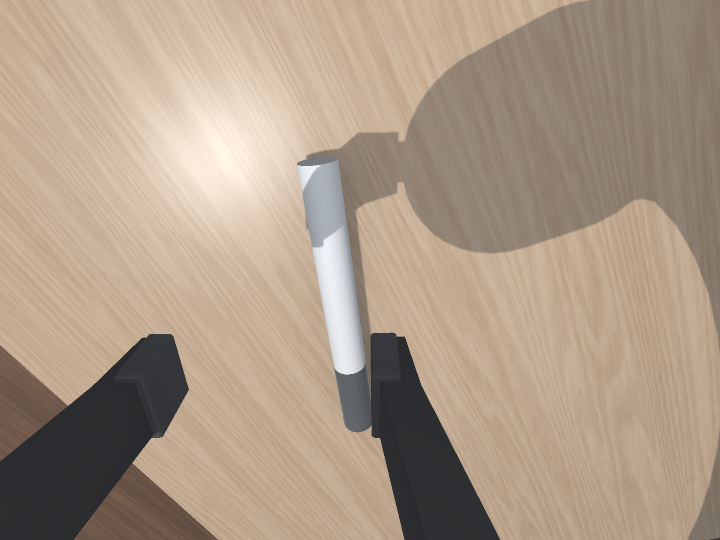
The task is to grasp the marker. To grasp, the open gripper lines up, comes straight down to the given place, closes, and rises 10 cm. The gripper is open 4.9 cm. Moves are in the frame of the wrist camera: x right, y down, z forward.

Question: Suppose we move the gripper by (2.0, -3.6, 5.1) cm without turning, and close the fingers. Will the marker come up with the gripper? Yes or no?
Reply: No

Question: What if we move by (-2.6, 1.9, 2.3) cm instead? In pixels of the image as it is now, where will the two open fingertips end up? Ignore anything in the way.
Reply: (134, 403) and (286, 403)

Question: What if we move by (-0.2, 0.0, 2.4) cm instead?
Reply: (210, 344) and (362, 344)

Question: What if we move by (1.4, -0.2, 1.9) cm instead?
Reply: (256, 341) and (415, 341)

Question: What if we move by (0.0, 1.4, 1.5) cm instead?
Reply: (205, 396) and (369, 396)

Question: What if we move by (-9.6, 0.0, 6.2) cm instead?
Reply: (21, 327) and (137, 327)

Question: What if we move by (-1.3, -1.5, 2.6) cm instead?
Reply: (178, 298) and (327, 297)

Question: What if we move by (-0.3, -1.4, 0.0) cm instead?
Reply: (172, 310) and (360, 309)
